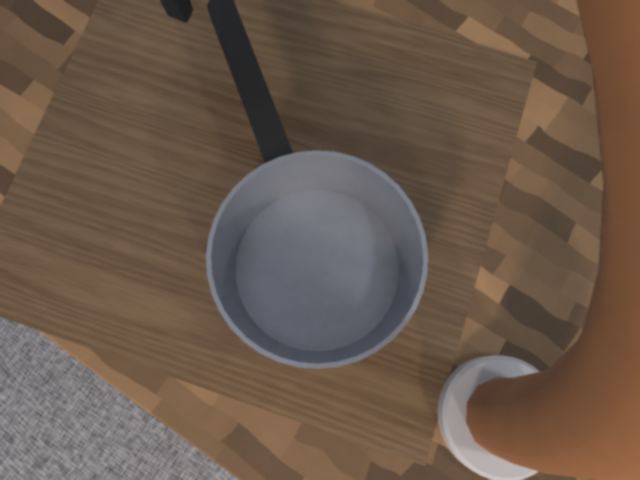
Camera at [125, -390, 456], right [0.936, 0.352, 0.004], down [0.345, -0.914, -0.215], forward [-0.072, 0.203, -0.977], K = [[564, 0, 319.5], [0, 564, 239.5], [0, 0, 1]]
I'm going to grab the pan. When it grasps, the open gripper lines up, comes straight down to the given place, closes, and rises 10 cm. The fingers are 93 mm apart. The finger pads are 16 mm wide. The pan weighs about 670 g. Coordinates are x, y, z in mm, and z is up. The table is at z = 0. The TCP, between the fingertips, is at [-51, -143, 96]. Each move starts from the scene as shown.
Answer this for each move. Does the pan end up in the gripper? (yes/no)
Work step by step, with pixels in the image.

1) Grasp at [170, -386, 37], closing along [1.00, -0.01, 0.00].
Open fingertips: [317, 358] and [439, 406]
Their height above the table: 37 mm
Way in: a finger hits the pan at [313, 363].
Answer: no

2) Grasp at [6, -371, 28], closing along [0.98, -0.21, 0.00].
Open fingertips: [131, 252] and [230, 317]
Their height above the table: 28 mm
Way in: a finger hits the pan at [226, 312].
Answer: no
